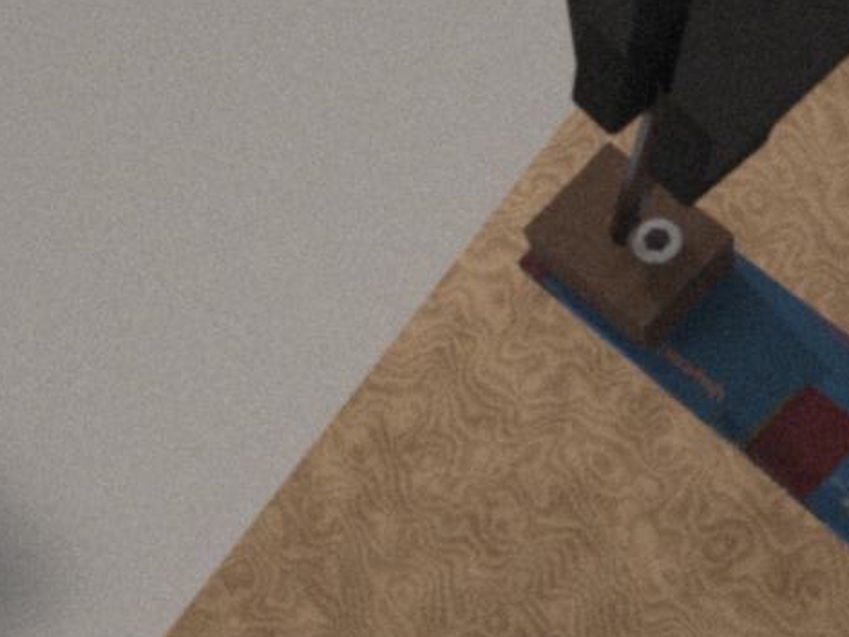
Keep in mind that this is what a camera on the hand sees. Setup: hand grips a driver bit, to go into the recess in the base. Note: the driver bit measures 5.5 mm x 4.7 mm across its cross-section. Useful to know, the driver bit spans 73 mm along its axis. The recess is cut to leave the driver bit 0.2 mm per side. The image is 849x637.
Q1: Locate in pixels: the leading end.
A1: (621, 235)
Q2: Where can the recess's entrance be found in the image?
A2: (657, 239)
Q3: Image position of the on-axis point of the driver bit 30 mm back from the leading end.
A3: (638, 186)
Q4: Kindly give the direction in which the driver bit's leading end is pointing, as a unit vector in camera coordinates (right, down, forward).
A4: [0.05, 0.06, 1.00]
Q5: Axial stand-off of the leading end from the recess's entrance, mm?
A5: 1.6 mm
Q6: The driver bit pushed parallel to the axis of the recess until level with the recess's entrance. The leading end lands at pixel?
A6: (622, 238)
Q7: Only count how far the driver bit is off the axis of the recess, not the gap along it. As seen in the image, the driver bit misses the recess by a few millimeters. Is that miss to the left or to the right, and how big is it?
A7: To the left, 6.9 mm
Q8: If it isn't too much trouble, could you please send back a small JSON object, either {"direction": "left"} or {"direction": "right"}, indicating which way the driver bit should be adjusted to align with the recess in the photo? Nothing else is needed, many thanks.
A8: {"direction": "right"}
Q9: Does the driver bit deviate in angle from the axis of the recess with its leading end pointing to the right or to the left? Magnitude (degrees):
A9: left, 9°
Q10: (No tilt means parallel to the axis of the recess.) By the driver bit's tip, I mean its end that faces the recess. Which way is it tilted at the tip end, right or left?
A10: left
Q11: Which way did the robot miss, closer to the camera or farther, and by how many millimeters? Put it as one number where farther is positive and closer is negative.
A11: +1.9 mm
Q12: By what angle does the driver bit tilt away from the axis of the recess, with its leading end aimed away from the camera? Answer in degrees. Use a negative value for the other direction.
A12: 13
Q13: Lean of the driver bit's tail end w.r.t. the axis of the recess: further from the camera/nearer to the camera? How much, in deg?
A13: nearer, 13°
